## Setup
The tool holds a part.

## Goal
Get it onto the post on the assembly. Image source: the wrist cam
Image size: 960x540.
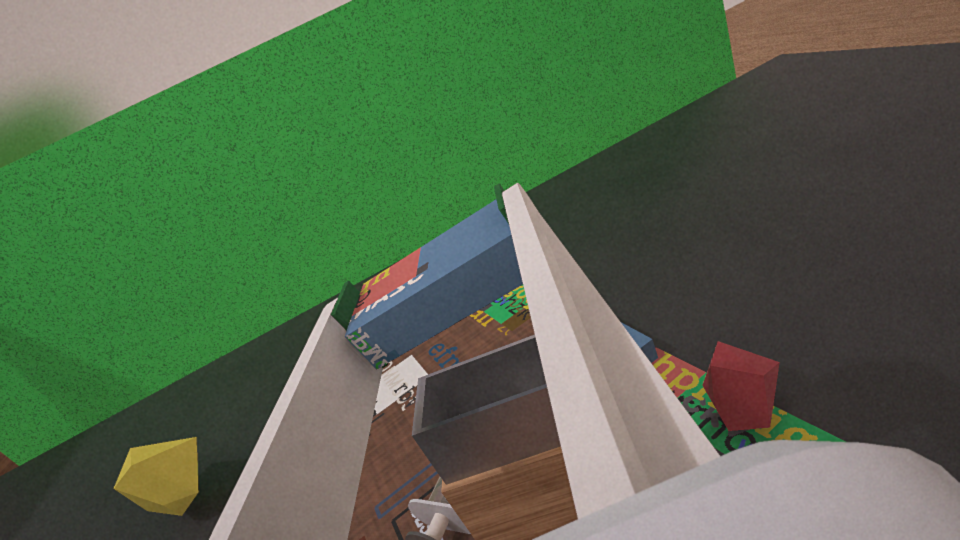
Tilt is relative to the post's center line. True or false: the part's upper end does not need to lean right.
false
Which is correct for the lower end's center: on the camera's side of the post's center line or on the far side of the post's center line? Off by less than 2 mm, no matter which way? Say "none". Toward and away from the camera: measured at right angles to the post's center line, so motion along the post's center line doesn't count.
far side
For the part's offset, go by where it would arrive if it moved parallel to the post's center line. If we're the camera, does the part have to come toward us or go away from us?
toward us
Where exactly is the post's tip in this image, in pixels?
(488, 377)
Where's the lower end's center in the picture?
(455, 297)
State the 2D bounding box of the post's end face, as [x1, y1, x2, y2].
[411, 325, 574, 435]
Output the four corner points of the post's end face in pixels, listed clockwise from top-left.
(418, 378), (558, 325), (574, 377), (411, 435)
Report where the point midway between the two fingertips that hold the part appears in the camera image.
(440, 263)
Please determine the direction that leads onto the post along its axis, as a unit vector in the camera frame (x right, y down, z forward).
[0.40, 0.81, 0.44]
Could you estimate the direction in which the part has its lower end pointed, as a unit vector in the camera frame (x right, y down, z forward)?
[0.55, 0.73, 0.40]
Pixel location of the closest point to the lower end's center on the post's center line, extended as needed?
(456, 319)
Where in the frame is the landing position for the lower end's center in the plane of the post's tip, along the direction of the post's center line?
(484, 352)
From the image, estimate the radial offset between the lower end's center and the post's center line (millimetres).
13.2
